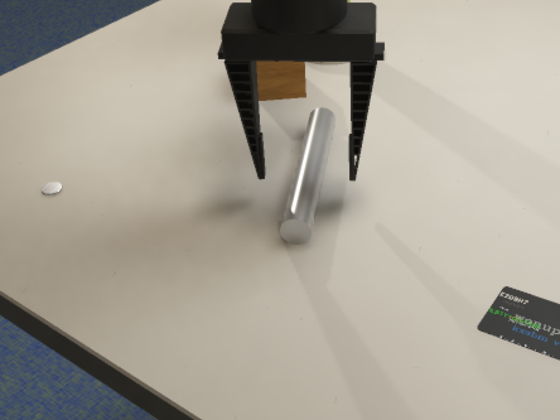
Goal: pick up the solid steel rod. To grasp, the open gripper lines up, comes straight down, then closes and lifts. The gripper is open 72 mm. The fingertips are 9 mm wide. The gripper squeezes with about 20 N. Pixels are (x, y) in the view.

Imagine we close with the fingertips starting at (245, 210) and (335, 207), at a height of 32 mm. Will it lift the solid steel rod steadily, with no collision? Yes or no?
No
